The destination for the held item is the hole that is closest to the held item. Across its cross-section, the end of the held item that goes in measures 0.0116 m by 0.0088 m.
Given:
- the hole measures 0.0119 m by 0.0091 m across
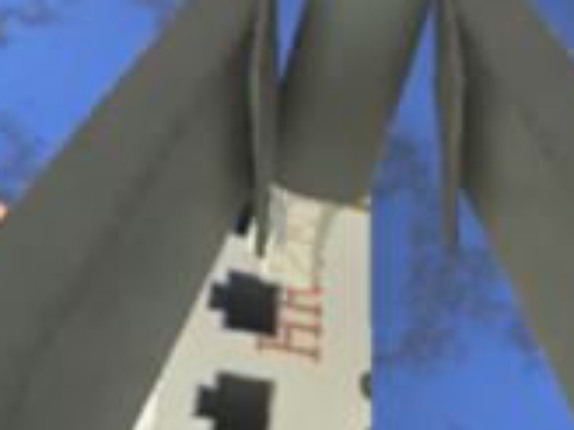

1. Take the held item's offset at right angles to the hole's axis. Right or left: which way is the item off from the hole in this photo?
It's off to the right.

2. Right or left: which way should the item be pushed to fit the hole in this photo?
It should be pushed to the left.

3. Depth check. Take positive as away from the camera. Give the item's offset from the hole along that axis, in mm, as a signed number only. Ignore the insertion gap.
-3.4

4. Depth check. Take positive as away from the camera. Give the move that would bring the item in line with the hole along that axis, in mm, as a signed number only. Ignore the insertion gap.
+3.4

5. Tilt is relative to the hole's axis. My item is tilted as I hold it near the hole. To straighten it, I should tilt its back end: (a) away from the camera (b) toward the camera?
b

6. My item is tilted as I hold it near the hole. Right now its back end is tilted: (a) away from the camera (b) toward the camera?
a
